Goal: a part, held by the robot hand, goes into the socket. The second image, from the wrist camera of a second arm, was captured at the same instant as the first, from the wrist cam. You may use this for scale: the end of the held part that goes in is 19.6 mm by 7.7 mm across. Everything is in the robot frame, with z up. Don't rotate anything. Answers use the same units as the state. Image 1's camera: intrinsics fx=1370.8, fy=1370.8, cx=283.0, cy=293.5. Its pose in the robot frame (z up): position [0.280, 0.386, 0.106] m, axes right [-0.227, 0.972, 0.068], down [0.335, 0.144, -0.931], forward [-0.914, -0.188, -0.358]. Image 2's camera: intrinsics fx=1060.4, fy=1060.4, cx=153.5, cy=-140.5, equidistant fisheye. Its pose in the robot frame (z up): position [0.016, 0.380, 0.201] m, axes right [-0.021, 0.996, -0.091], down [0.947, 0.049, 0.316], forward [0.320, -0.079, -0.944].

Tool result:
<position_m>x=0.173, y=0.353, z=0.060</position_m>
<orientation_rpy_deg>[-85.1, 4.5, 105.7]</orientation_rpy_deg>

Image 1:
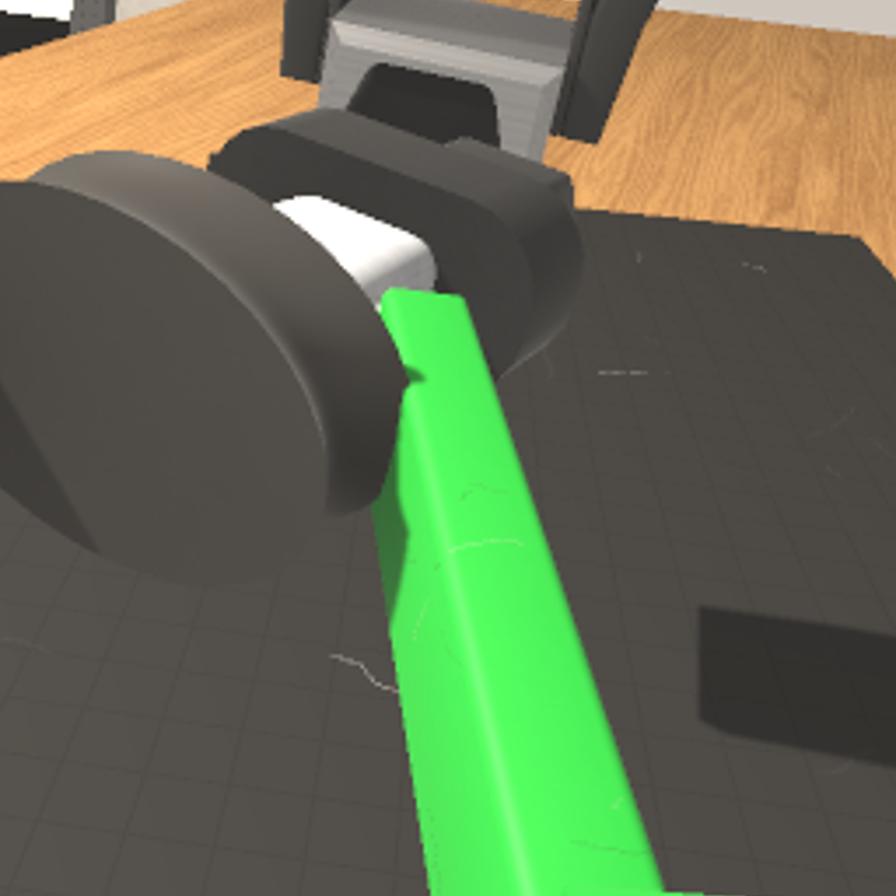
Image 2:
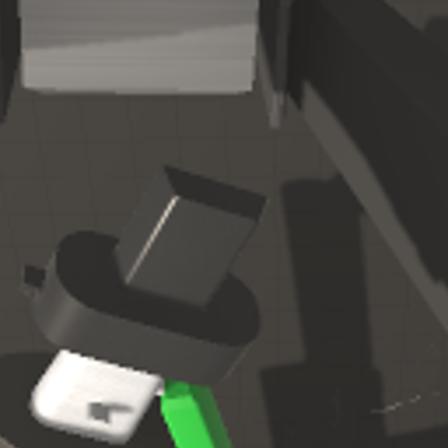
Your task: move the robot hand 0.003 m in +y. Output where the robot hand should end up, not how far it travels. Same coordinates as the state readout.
x=0.173, y=0.356, z=0.060
